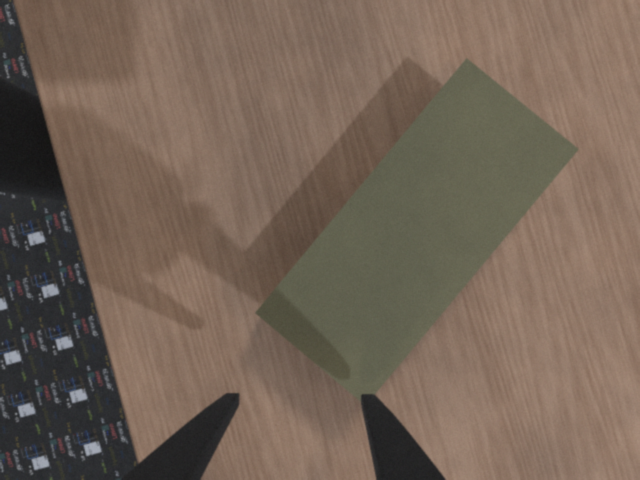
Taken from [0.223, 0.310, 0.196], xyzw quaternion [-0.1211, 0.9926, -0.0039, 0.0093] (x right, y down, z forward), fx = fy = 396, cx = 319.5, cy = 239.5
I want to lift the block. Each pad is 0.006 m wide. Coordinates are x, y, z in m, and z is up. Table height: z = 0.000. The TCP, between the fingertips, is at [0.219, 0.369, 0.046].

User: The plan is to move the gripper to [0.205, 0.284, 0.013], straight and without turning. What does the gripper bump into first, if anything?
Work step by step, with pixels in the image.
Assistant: Path of the gripper's tip: [300, 399] to [378, 198]
Height above the table: 0.046 m to 0.013 m
After 0.037 m, a finger hits the block at [400, 313].
Answer: The block

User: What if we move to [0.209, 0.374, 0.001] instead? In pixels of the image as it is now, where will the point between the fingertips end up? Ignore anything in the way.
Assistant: [323, 378]

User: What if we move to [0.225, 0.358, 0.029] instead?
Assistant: [294, 354]
